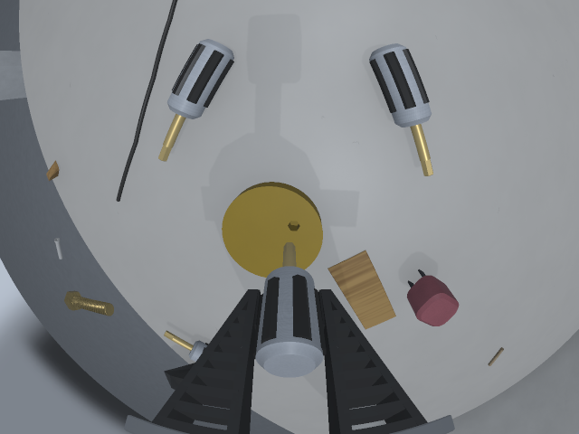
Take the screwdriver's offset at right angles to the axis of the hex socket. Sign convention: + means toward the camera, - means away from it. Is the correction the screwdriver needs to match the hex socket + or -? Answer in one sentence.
The correction is +.
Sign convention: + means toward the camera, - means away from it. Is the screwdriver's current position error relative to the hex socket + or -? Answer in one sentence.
The error is -.
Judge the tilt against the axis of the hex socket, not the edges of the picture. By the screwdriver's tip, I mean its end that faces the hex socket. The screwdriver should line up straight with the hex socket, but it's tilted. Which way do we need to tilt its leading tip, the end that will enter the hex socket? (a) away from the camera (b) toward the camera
a
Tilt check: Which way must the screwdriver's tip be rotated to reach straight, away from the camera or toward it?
The tip must be rotated 3° away from the camera.
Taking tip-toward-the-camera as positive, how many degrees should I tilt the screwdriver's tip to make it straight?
-3 degrees
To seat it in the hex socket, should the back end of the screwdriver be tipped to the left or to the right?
left
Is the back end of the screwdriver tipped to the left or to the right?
right
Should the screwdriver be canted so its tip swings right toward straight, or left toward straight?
Right
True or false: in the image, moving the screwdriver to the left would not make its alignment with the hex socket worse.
False
